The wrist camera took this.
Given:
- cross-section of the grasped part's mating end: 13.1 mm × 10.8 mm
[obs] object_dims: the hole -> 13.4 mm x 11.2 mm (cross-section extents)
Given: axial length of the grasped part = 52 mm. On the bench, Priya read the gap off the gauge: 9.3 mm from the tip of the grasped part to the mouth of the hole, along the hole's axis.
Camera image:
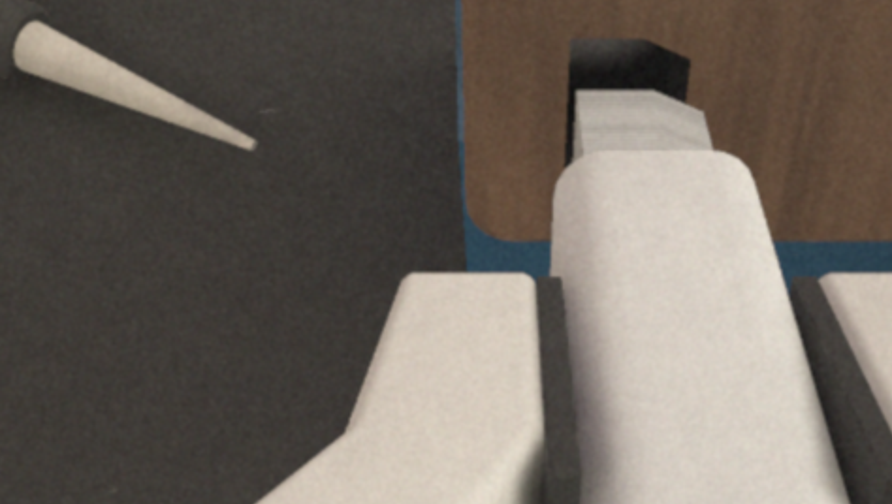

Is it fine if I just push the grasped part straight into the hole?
Yes. It's lined up and straight, so slide it straight in.
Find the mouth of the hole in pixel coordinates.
x=626, y=105
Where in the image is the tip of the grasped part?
x=634, y=157
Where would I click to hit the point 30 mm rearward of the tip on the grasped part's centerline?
x=672, y=386
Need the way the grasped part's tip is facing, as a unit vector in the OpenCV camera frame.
[0.00, -0.68, 0.73]
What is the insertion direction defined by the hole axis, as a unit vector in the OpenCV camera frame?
[0.00, -0.68, 0.73]
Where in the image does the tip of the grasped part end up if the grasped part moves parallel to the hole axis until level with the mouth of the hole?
x=626, y=105
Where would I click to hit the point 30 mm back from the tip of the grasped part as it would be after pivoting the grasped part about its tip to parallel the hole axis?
x=672, y=386
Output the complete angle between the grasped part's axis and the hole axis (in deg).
0 deg
